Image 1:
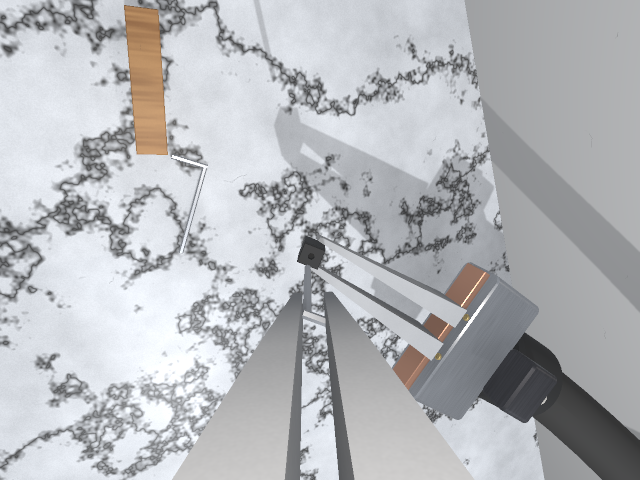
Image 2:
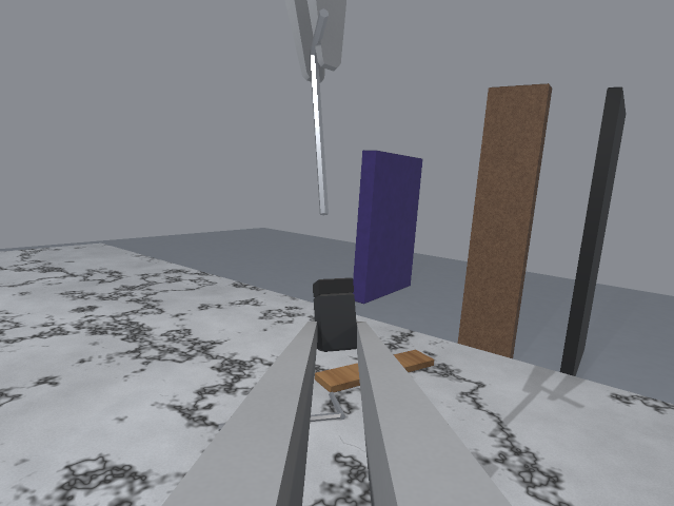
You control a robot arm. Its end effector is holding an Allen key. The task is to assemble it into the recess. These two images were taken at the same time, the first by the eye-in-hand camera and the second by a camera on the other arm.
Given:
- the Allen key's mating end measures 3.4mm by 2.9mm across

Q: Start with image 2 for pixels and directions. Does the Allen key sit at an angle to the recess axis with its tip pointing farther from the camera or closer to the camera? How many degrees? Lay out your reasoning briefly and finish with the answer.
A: Tip at x=324, y=214
50 mm back along its center line: x=315, y=87
If it were straight, that would be at x=315, y=89
The difference has a component of 1.4 px closer to the camera
At about 1.44 px/mm, that's 1.4 / 1.44 = 1.0 mm
Its back end leans asin(1.0 / 50) = 1° that way, so its tip points farther from the camera
=> Farther, 1°

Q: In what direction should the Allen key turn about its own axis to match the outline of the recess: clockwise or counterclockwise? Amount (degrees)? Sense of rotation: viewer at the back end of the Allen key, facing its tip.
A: Hard to tell from this view: somewhere between 20° clockwise and 19° counterclockwise. A closer look or another angle would help.
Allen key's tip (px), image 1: x=307, y=267
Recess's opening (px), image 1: x=311, y=256
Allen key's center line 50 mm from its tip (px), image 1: x=307, y=301
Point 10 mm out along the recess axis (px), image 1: x=310, y=260
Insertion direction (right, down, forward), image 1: [-0.01, -0.18, 0.98]
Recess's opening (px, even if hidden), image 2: x=332, y=280
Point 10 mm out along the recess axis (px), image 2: x=330, y=252
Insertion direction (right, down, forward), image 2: [0.07, 0.98, -0.17]
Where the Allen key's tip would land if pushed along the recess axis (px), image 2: x=328, y=281
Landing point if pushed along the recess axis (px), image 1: x=308, y=257

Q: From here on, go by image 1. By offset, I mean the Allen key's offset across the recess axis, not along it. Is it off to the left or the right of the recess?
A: left

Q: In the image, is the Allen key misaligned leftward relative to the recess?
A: Yes
